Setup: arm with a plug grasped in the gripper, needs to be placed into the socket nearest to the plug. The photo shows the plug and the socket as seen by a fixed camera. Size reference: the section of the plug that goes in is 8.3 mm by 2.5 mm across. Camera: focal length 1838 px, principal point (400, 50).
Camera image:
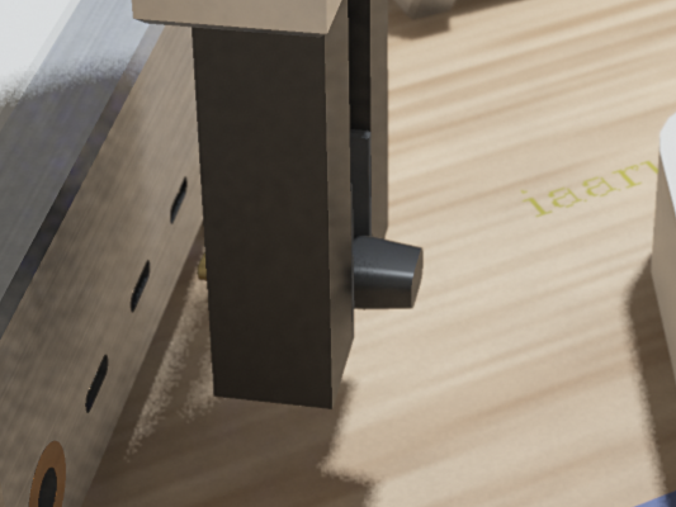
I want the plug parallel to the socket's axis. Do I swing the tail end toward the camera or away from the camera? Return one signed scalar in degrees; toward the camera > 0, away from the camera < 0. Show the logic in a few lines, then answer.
If it were straight, the plug would be seen about 76° from end-on
It's seen about 75° from end-on
Its tail end leans 76 - 75 = 1° toward the camera, so its tip points away from the camera
Answer: -1
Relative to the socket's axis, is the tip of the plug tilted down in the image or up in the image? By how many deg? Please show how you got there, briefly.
Tip at (205, 257)
20 mm back along its center line: (359, 272)
If it were straight, that would be at (360, 272)
The difference has a component of 0.1 px up in the image
At about 8.04 px/mm, that's 0.1 / 8.04 = 0.0 mm
Its tail end leans asin(0.0 / 20) = 0° that way
Answer: 0°
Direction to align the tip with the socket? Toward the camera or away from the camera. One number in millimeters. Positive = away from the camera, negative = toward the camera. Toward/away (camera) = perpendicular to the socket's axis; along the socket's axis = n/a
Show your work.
Tip at (205, 257), socket at (140, 285)
Gap along the axis ≈ 9.1 mm
Pushed straight in, it lands at (136, 250)
Its miss has a component of 8.4 px toward the camera
Scale that way ≈ 2.2 px/mm
Offset = 8.4 / 2.2 = 3.8 mm
Answer: 3.8
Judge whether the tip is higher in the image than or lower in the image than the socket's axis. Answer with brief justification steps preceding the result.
Tip at (205, 257), socket at (140, 285)
Gap along the axis ≈ 9.1 mm
Pushed straight in, it lands at (136, 250)
Its miss has a component of 34.8 px up in the image
Scale that way ≈ 7.85 px/mm
Offset = 34.8 / 7.85 = 4.4 mm
Answer: higher
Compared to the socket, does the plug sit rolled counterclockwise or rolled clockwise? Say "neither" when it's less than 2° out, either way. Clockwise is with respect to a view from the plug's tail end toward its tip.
clockwise
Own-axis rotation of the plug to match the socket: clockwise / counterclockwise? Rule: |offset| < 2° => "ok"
counterclockwise
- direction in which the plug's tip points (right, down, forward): [-0.98, -0.08, 0.16]
